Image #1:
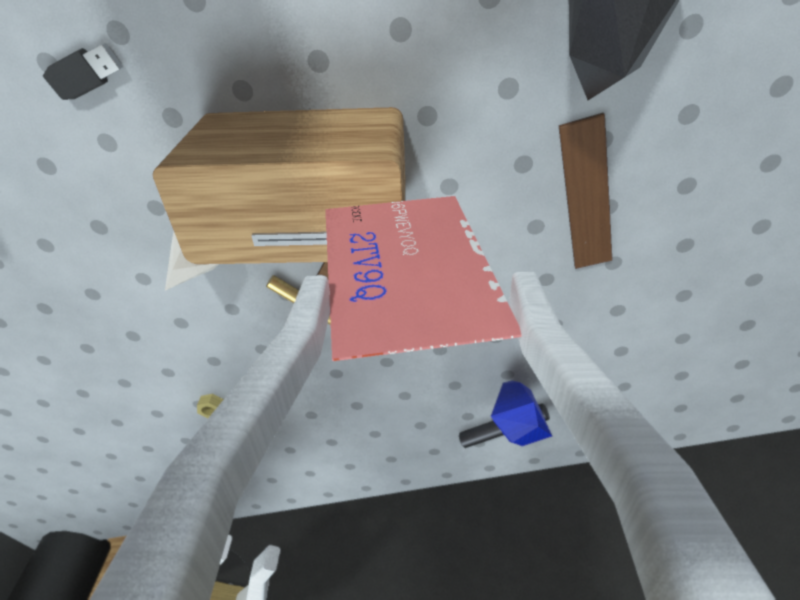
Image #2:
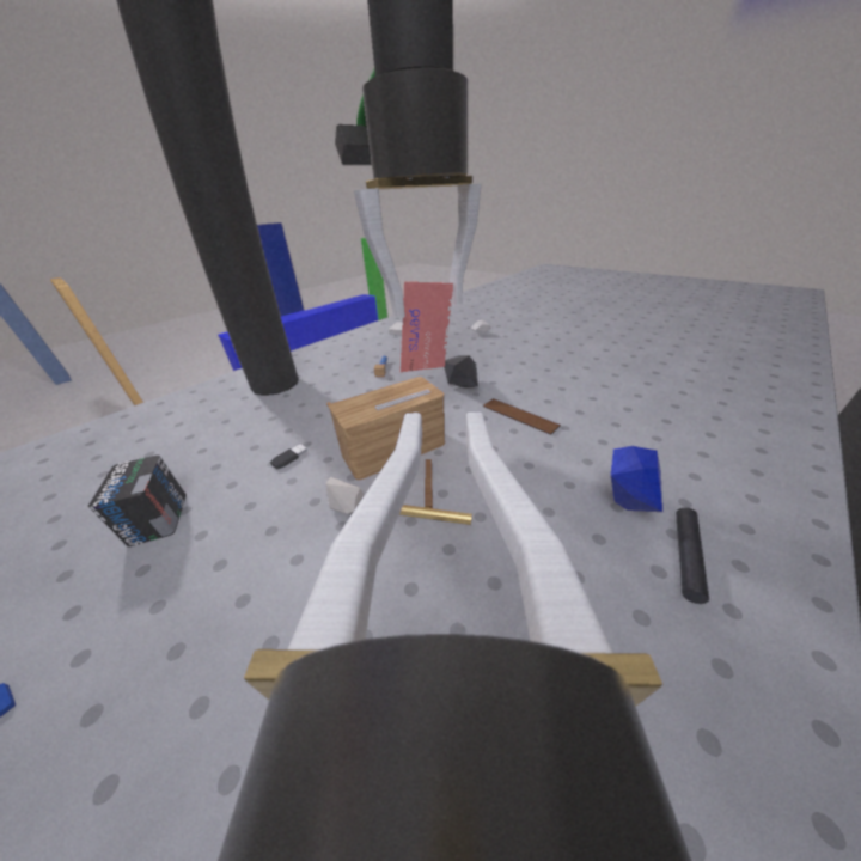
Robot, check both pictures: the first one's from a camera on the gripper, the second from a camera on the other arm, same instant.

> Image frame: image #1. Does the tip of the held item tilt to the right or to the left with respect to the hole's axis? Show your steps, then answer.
Tip at [390, 203]
50 mm back along its center line: [409, 273]
If it were straight, that would be at [385, 276]
The difference has a component of 22.4 px to the right
At about 2.97 px/mm, that's 22.4 / 2.97 = 7.5 mm
Its back end leans asin(7.5 / 50) = 9° that way, so its tip points to the left
Final answer: Left
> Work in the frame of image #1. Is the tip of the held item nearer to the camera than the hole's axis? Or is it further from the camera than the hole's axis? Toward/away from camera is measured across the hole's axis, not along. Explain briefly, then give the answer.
Image #1: tip at [390, 203], hole at [315, 239]
Image #2: tip at [422, 369], hole at [403, 398]
Let g be the gap along the axis, d the offset away from image #1's camera, and s the offset to the right in image #1
s ≈ 29.5 mm
In image #1 it looks -23.1 mm out along the axis: 0.57 g + 0.82 d - 0.09 s = -23.1
In image #2 it looks 28.9 mm out along the axis: 0.86 g - 0.5 d + 0.08 s = 28.9
Solving: g = 11.7 mm, d = -33.0 mm
Final answer: Nearer
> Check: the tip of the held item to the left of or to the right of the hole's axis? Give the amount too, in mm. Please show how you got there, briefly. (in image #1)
Tip at [390, 203], hole at [315, 239]
Gap along the axis ≈ 11.7 mm
Pushed straight in, it lands at [391, 189]
Its miss has a component of 66.1 px to the right
Scale that way ≈ 2.24 px/mm
Offset = 66.1 / 2.24 = 29.5 mm
Final answer: Right, 29.5 mm
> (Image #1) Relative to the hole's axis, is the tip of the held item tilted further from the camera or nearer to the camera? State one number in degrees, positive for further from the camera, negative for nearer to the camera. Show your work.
Tip at [390, 203]
50 mm back along its center line: [409, 273]
If it were straight, that would be at [385, 276]
The difference has a component of 6.7 px nearer to the camera
At about 2.4 px/mm, that's 6.7 / 2.4 = 2.8 mm
Its back end leans asin(2.8 / 50) = 3° that way, so its tip points further from the camera
Final answer: 3
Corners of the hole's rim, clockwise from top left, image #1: [259, 239], [370, 237], [371, 239], [260, 241]
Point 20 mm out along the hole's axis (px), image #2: [401, 380]
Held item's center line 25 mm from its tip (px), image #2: [424, 346]
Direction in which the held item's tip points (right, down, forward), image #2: [-0.09, 0.86, 0.51]
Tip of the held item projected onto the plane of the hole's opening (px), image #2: [423, 379]
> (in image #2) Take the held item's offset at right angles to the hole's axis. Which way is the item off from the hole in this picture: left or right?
right
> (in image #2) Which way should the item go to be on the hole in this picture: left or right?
left
